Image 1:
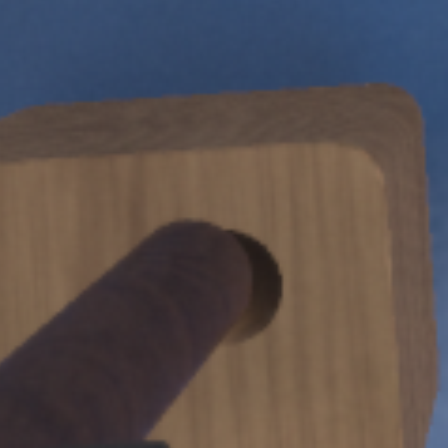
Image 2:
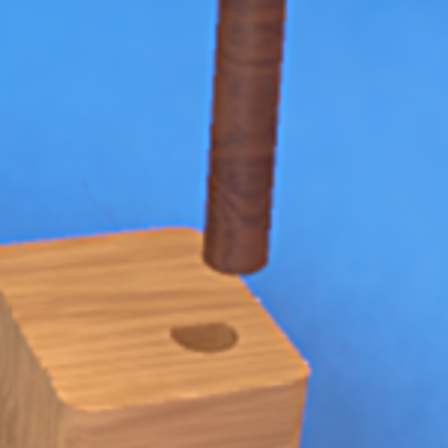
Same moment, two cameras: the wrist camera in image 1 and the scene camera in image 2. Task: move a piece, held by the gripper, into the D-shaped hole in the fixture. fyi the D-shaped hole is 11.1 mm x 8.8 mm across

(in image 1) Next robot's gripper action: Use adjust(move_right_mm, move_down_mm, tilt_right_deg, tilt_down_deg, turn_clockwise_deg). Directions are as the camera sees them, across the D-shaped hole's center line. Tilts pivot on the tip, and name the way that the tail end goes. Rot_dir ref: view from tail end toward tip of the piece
adjust(0.1, 4.0, 2, -2, 0)
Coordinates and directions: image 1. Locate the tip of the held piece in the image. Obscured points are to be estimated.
(193, 278)
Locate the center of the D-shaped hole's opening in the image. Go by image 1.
(224, 287)
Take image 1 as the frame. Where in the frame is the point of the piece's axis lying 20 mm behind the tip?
(124, 349)
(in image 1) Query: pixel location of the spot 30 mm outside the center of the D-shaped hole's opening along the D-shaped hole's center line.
(147, 382)
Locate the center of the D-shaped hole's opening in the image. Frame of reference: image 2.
(204, 334)
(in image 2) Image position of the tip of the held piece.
(235, 262)
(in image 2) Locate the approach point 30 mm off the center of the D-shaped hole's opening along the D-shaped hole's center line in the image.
(222, 168)
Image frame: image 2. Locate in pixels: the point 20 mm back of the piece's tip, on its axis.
(242, 148)
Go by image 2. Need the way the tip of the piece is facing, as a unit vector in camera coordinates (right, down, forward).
[-0.05, 0.94, 0.33]
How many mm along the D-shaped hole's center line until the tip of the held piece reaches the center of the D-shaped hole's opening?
13 mm
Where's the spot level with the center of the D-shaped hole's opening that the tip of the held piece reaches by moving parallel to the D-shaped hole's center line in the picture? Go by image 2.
(227, 332)
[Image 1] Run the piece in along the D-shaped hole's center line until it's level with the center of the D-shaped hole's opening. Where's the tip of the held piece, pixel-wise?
(222, 245)
